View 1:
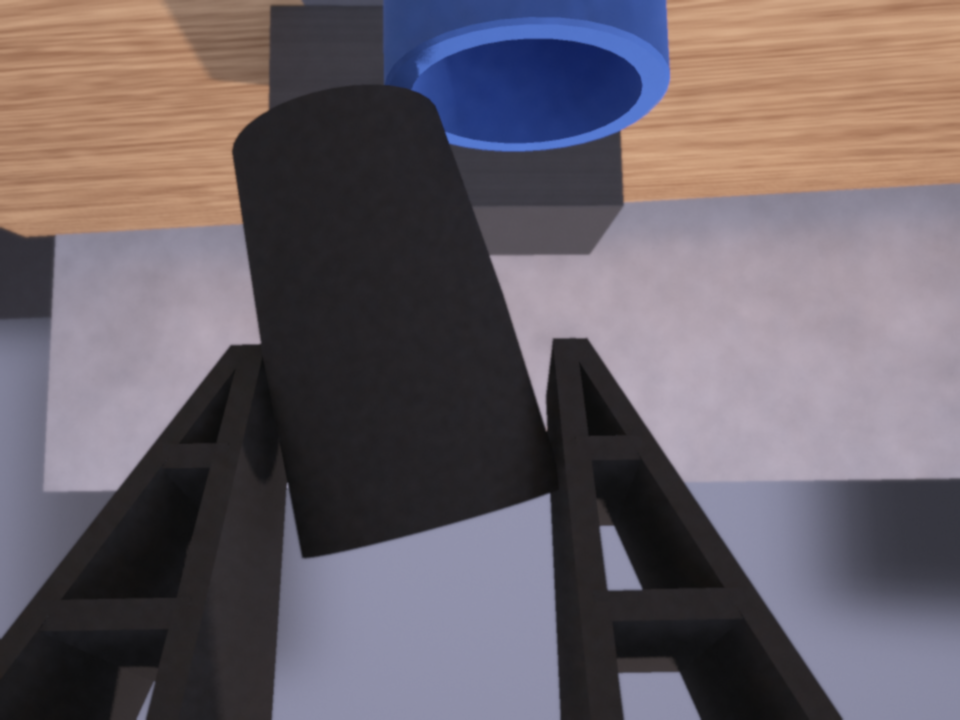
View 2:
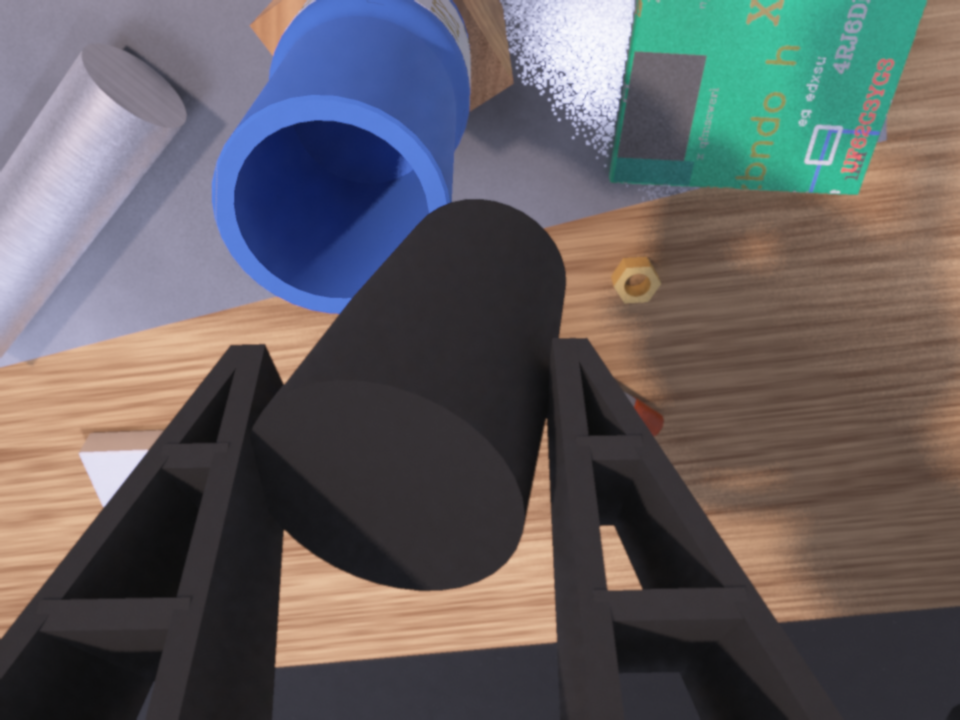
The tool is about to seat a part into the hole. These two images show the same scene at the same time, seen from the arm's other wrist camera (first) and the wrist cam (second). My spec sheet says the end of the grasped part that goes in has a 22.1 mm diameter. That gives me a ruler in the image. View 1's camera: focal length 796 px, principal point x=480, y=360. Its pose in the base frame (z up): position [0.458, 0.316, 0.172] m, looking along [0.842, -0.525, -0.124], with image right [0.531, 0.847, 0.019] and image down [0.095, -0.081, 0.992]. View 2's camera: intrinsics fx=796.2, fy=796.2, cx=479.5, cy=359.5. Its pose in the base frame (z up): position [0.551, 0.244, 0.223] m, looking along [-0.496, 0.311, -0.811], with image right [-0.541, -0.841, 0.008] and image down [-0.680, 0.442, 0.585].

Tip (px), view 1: x=338, y=139
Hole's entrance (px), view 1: x=525, y=98
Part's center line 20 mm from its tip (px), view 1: x=390, y=344
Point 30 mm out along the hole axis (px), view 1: x=533, y=396
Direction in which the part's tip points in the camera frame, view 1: [-0.26, -0.96, 0.13]
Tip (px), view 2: x=483, y=275
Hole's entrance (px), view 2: x=332, y=215
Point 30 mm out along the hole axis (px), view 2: x=283, y=364
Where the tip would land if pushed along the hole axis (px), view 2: x=483, y=251
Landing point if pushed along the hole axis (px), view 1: x=338, y=77
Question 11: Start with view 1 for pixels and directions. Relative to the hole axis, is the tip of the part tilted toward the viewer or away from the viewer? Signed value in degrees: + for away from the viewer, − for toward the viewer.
1
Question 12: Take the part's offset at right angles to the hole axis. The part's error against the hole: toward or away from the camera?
Toward
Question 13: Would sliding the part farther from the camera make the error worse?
No
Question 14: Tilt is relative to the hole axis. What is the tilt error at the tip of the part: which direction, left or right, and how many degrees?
Left, 14°
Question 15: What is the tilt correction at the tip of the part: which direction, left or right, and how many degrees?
Right, 14°
